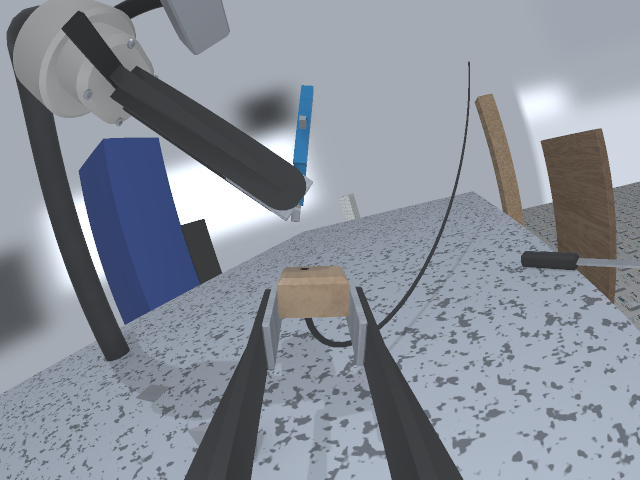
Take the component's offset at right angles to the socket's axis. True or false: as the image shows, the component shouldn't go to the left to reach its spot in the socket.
True

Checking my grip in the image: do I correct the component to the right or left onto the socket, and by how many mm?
Right, 3.4 mm

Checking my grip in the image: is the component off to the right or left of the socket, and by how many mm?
Left, 3.4 mm

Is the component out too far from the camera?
No

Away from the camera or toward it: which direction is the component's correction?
Away from the camera.

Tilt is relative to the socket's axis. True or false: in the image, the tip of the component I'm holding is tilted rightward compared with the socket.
False

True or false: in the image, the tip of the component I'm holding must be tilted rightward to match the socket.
True

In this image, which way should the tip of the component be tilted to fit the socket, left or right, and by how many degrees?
Right, 6 degrees

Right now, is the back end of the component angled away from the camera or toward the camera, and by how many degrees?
Away from the camera, 10 degrees

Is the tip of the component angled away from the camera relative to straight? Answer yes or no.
no
